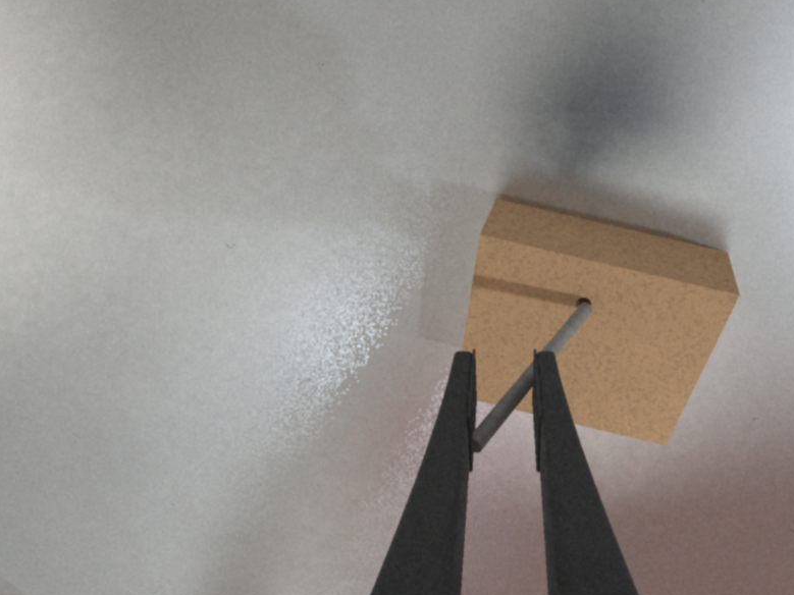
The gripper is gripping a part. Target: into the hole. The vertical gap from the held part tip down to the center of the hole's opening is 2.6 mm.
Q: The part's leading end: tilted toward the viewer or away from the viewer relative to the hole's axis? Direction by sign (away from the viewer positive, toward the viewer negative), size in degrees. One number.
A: -3
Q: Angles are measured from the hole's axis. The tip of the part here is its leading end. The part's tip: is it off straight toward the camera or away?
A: Toward, by 3°.
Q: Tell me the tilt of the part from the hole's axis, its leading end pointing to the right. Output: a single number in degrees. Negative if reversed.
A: 20
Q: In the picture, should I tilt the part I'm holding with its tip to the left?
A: Yes
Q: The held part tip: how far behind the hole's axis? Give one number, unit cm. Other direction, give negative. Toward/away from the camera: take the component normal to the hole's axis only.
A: 0.00
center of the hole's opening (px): (583,303)
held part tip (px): (585,308)
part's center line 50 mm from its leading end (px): (497,416)
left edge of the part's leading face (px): (579,306)
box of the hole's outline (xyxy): [575, 297, 591, 310]
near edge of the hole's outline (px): (584,297)
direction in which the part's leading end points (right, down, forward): [0.49, -0.57, 0.66]
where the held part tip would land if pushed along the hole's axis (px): (586,304)
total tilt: 20°
